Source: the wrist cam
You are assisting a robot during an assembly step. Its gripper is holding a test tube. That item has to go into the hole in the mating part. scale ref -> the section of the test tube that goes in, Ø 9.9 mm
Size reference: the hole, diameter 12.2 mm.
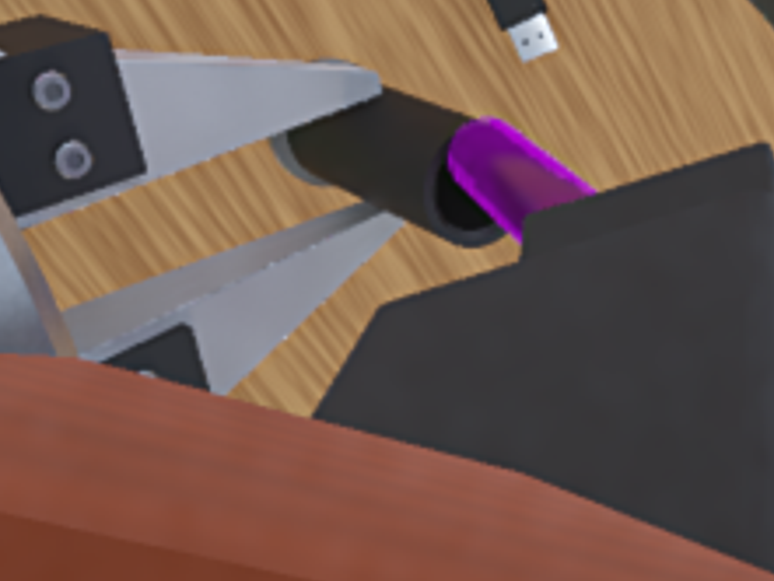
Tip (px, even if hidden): (484, 154)
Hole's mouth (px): (479, 187)
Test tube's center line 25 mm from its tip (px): (544, 206)
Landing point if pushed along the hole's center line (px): (478, 151)
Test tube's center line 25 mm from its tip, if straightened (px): (602, 200)
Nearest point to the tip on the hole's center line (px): (485, 189)
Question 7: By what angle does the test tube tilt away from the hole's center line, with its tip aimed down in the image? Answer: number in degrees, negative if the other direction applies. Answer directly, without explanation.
-7
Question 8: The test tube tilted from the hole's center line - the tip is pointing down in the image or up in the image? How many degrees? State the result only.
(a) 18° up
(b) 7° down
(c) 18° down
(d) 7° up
d
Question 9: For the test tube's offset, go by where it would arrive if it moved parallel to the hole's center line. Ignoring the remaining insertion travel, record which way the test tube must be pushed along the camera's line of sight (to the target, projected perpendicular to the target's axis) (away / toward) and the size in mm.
Away, 2.2 mm
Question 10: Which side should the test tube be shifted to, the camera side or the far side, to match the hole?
The far side, 2.2 mm.
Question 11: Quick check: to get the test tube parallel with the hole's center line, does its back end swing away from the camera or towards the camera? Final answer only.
Away
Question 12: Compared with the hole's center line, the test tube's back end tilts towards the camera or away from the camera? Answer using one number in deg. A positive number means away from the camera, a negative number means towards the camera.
-15
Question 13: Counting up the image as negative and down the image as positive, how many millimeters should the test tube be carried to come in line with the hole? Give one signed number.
+4.2 mm
